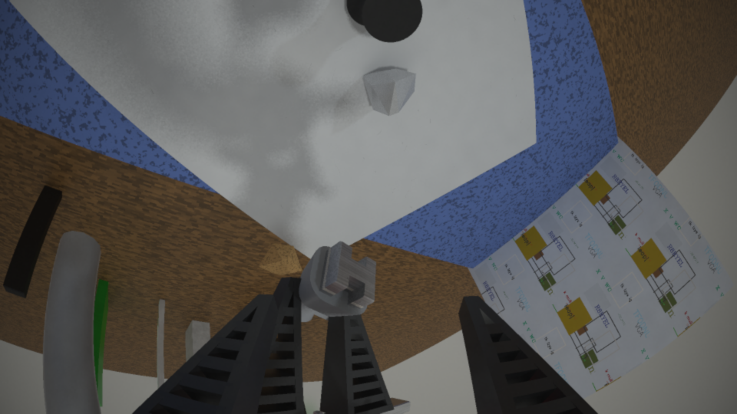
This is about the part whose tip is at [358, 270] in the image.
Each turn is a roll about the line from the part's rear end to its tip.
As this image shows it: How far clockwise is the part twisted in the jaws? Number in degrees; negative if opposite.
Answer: 19.8
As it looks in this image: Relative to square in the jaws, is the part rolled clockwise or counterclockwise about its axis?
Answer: clockwise
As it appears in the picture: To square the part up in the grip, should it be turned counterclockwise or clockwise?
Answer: counterclockwise
